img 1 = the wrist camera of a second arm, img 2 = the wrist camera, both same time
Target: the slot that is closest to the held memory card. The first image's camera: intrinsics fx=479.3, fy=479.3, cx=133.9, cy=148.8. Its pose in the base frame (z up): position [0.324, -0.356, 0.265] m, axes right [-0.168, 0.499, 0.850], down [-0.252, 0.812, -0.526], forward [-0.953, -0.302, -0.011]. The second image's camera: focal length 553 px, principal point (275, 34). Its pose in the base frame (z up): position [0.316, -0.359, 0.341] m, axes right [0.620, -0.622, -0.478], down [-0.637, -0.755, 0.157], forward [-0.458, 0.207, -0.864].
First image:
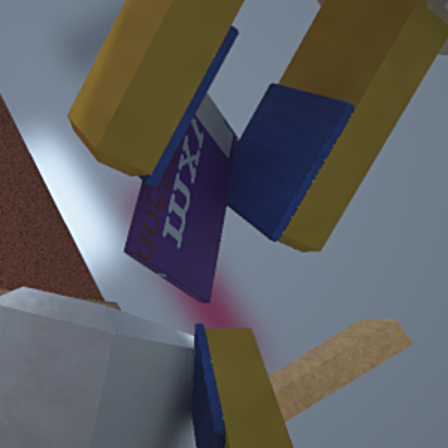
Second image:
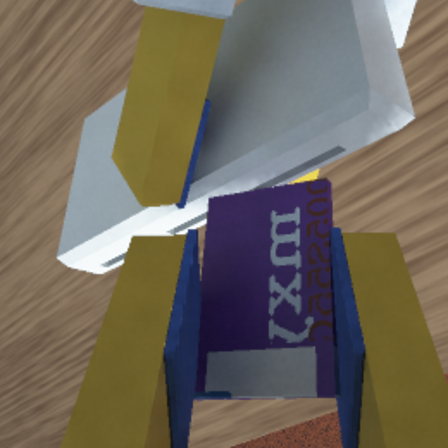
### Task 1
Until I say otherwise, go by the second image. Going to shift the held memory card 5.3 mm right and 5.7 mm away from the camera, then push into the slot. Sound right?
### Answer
Not yet. Tilt the held memory card's rear end 5 degrees right and 4 degrees toward the camera, pivoting on its leading end. Turn it 17 degrees counterclockwise, as seen from its rear end. Then make that move, and guide it straight in.
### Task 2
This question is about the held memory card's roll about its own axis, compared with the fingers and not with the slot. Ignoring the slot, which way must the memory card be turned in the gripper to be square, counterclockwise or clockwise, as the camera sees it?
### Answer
It must be turned clockwise in the gripper.
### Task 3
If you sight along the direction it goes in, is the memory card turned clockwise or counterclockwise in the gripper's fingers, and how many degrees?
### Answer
Counterclockwise, 27 degrees
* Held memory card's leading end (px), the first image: (171, 281)
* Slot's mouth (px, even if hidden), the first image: (112, 312)
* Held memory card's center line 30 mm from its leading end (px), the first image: (207, 112)
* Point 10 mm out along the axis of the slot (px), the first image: (127, 246)
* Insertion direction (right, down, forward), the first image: [-0.22, 0.91, -0.34]
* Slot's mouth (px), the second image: (294, 171)
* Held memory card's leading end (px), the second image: (267, 189)
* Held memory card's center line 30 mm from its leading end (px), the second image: (262, 382)
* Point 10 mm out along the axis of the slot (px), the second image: (298, 220)
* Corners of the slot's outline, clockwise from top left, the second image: (246, 191), (338, 145), (347, 150), (255, 195)
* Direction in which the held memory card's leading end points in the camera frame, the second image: [0.02, -0.79, 0.61]
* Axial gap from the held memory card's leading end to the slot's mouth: 6.2 mm
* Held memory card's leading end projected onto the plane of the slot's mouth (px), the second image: (266, 159)
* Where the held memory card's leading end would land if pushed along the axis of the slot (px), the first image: (162, 324)
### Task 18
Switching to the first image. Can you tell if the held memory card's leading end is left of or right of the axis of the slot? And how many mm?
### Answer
Right, 7.6 mm
